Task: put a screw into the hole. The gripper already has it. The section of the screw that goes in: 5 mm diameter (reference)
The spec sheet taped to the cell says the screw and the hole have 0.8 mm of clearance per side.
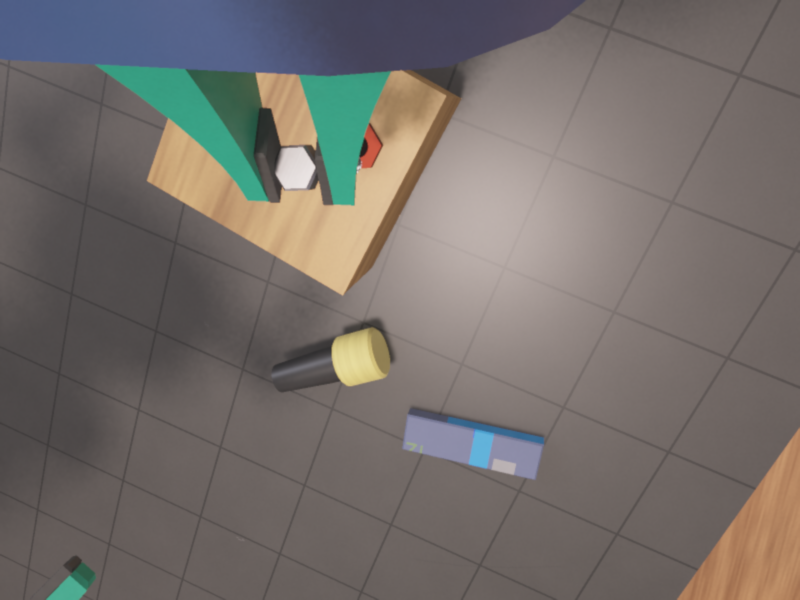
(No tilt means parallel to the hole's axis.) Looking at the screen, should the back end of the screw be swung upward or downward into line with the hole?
downward
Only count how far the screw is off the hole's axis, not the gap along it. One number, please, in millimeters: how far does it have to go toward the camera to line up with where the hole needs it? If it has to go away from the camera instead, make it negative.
-6.2 mm
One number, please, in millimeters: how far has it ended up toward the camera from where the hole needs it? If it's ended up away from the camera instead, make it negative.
+6.2 mm
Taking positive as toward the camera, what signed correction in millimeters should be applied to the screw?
-6.2 mm
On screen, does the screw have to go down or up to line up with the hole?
Up
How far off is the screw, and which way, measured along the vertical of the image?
3.9 mm toward the bottom
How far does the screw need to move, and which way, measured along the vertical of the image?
3.9 mm toward the top
